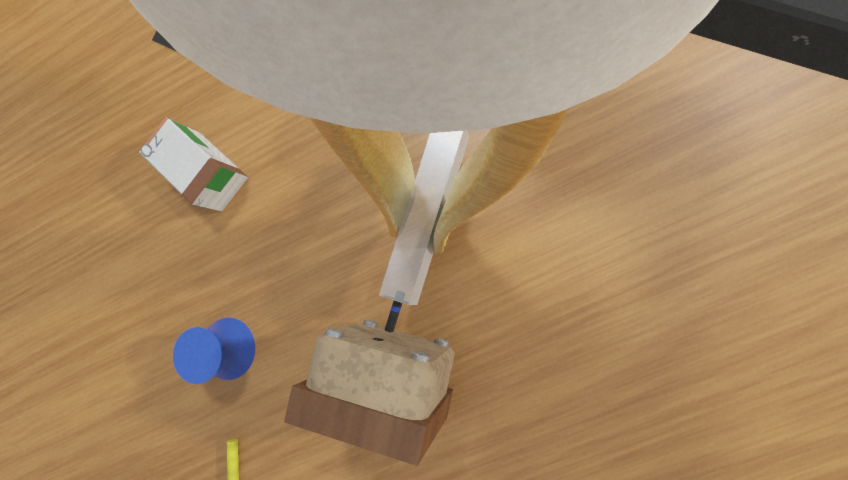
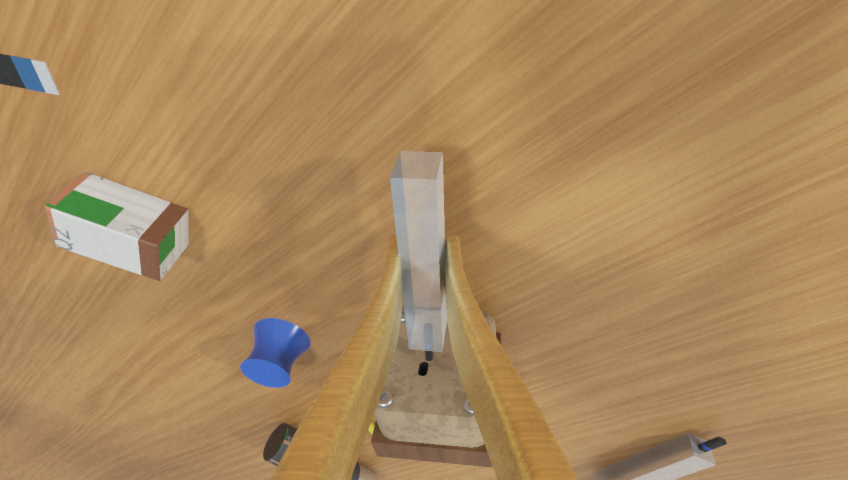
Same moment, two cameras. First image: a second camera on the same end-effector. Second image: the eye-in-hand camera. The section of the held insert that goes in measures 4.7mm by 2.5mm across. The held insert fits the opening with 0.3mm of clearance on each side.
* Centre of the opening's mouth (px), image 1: (378, 339)
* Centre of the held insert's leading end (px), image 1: (388, 331)
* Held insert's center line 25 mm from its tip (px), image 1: (411, 259)
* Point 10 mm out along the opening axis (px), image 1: (384, 309)
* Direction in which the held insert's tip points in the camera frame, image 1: [-0.30, 0.95, -0.07]
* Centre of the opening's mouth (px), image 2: (423, 368)
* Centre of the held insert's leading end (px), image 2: (429, 355)
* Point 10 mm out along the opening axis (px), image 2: (419, 351)
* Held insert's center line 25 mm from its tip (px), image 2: (426, 303)
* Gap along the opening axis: 2.9 mm
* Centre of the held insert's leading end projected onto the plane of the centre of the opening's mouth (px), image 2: (430, 360)
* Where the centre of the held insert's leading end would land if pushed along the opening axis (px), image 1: (387, 339)
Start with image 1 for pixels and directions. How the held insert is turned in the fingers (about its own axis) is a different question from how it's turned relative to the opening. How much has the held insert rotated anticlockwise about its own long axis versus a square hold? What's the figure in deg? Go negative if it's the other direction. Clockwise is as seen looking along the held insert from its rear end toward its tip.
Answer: -8
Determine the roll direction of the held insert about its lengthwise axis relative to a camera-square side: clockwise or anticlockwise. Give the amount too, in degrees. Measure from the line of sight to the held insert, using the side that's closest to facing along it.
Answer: Hard to tell from this view: somewhere between 23° clockwise and 10° anticlockwise. A closer look or another angle would help.
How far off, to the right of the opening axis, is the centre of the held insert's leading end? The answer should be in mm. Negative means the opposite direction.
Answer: 2.9
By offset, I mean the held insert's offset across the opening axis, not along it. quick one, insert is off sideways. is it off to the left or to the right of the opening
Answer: to the right
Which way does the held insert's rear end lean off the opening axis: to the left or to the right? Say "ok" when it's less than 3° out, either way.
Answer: Right
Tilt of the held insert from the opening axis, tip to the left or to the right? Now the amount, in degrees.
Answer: 5° left
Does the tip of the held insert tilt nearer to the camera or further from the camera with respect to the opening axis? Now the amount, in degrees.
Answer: 1° nearer
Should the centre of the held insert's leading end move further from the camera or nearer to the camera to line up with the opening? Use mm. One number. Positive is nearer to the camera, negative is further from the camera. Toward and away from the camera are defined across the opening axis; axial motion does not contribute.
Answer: 2.7
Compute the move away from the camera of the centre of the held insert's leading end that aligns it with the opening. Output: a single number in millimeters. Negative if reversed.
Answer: -2.7
